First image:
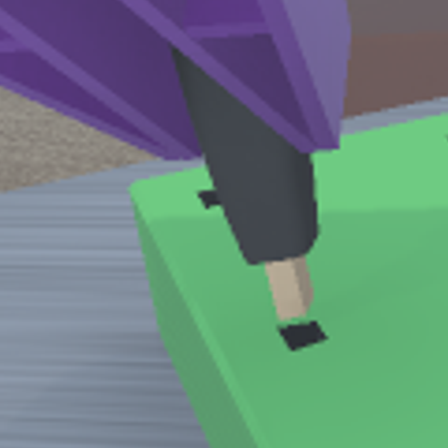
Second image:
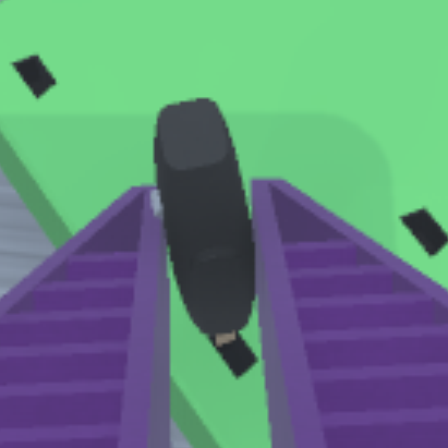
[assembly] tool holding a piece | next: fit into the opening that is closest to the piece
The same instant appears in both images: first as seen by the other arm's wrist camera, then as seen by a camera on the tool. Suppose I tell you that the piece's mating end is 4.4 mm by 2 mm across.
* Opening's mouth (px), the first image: [302, 334]
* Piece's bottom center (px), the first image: [297, 307]
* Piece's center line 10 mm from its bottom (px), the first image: [267, 186]
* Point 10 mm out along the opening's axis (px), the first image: [279, 211]
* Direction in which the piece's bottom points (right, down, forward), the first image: [0.15, 0.93, 0.34]
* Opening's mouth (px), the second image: [234, 350]
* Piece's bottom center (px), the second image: [222, 324]
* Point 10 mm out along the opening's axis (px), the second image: [233, 311]
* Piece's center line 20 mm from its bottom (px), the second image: [210, 244]
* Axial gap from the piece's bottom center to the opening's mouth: 1.3 mm
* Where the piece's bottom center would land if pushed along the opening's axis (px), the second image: [223, 329]
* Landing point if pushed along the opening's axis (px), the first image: [300, 323]

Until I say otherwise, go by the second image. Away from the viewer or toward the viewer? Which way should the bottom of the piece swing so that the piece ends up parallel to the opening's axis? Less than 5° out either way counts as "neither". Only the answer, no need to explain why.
neither

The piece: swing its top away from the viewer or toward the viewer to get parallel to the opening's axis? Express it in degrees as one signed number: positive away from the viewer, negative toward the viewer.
1

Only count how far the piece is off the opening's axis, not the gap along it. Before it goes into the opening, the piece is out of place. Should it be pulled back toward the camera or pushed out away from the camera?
Pulled back

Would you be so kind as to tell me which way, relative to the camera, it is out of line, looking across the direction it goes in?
Away from the camera

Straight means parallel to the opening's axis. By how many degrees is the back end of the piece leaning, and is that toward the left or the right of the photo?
2°, toward the left.

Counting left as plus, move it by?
-1.0 mm

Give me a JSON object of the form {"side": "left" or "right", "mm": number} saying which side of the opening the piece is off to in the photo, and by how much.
{"side": "left", "mm": 1.0}

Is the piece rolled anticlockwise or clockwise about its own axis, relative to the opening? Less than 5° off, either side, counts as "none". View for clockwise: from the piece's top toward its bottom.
Clockwise

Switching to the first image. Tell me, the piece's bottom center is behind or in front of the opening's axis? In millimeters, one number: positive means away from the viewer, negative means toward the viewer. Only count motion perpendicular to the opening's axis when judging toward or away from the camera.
2.5

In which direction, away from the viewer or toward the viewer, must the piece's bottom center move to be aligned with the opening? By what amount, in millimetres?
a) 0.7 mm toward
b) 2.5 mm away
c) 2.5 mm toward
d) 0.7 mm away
c
